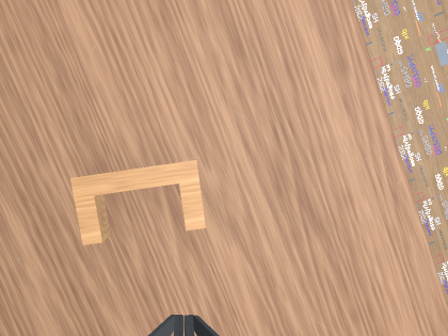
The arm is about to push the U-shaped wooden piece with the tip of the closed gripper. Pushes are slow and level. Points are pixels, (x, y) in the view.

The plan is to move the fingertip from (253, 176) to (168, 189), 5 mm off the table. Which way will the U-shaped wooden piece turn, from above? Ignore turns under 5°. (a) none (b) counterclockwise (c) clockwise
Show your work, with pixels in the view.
In the view, it goes mostly left.
The center of mass is at (139, 192).
The push's line passes through the center of mass.
Pushing left, through the center of mass, slides it with almost no turn.
Answer: a
